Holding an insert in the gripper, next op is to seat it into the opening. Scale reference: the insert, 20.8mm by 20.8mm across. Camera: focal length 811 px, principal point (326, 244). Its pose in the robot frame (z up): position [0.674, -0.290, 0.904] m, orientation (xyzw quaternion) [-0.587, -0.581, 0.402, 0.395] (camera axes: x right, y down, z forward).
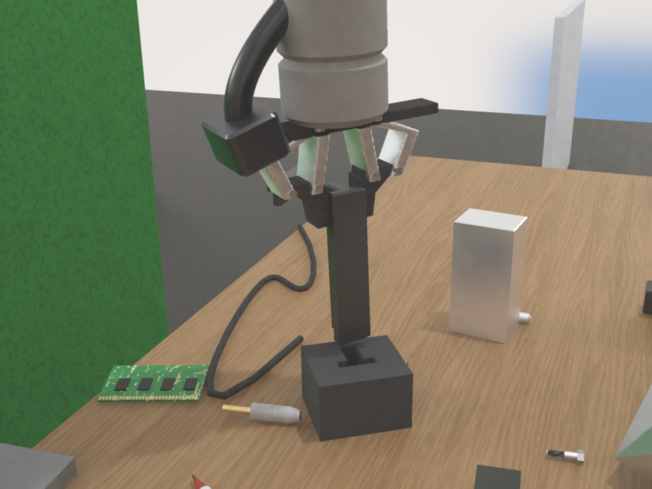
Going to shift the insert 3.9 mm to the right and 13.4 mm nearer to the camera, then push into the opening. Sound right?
No. Swing the insert's tail end 2.0 degrees to the right, pivoting on its leading end. Twist it 14.4 degrees clockwise, as seen from its tail end. Then make that move, and push it straight in.
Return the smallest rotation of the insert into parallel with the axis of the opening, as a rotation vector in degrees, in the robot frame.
[-2, -1, 0]
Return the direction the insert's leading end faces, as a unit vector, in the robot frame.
[-0.03, 0.04, -1.00]
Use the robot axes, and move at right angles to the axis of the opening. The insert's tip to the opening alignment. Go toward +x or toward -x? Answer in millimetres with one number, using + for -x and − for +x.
-13.5
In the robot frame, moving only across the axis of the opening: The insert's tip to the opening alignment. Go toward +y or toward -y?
+y
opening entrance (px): (353, 355)
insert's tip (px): (346, 334)
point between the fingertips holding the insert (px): (339, 218)
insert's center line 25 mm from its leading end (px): (344, 296)
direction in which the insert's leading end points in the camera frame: [0.05, 0.92, 0.39]
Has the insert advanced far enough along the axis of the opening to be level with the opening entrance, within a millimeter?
no
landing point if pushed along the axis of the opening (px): (346, 343)
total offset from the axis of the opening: 13.9 mm
